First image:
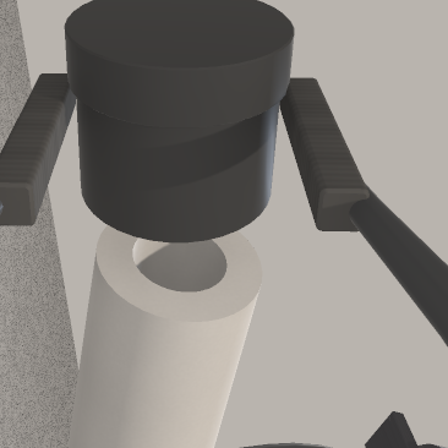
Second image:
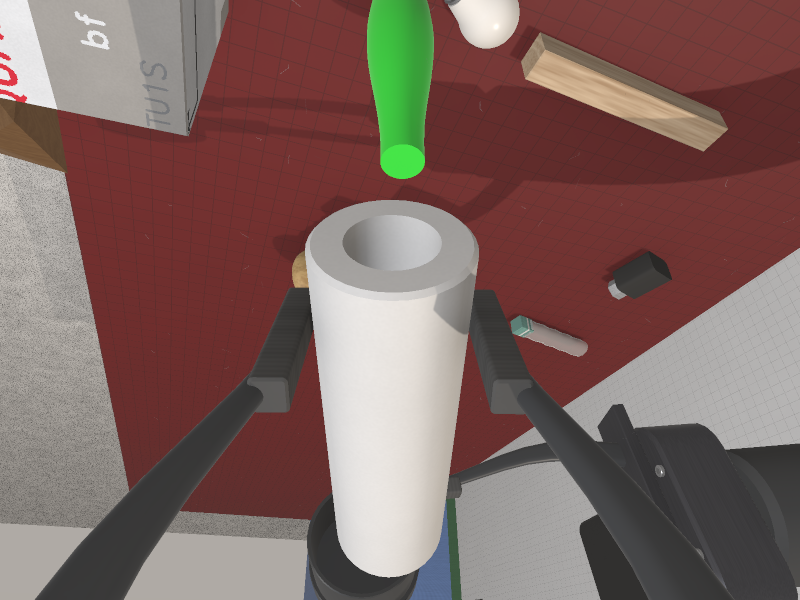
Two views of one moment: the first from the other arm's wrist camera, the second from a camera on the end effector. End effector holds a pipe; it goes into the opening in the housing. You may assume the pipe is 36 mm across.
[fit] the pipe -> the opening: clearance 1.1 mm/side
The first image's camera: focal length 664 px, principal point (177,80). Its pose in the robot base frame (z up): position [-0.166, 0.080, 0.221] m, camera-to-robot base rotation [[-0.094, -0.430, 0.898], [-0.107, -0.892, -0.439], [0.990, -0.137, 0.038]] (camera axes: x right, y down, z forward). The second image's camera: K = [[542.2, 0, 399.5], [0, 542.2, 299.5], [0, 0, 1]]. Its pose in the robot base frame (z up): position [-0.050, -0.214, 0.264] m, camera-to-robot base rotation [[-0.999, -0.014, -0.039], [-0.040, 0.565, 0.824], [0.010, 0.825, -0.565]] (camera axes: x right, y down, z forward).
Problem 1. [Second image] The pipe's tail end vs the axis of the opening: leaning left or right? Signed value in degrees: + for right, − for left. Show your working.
Tip at (389,523)
50 mm back along its center line: (390,435)
If it were straight, that would be at (393,458)
The difference has a component of 3.3 px left
At about 3.56 px/mm, that's 3.3 / 3.56 = 0.9 mm
Its tail end leans asin(0.9 / 50) = 1° that way, so its tip points right
So: -1
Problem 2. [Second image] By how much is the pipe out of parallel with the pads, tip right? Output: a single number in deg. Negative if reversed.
0
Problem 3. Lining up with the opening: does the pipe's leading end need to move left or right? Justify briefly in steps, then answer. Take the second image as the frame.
Tip at (389,523), opening at (364,535)
Gap along the axis ≈ 13.1 mm
Pushed straight in, it lands at (388,536)
Its miss has a component of 24.5 px right
Scale that way ≈ 2.76 px/mm
Offset = 24.5 / 2.76 = 8.9 mm
So: Left
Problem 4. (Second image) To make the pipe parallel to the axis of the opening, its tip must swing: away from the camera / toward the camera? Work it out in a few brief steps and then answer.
Tip at (389,523)
50 mm back along its center line: (390,435)
If it were straight, that would be at (393,458)
The difference has a component of 23.8 px away from the camera
At about 3.3 px/mm, that's 23.8 / 3.3 = 7.2 mm
Its tail end leans asin(7.2 / 50) = 8° that way, so its tip points toward the camera
So: Away
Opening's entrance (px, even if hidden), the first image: (176,182)
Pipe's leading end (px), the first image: (179,257)
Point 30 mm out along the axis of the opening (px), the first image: (173,288)
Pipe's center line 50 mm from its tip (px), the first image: (146,414)
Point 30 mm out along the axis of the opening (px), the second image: (363,503)
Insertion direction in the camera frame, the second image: [-0.04, 0.66, 0.75]
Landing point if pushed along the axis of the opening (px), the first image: (181,207)
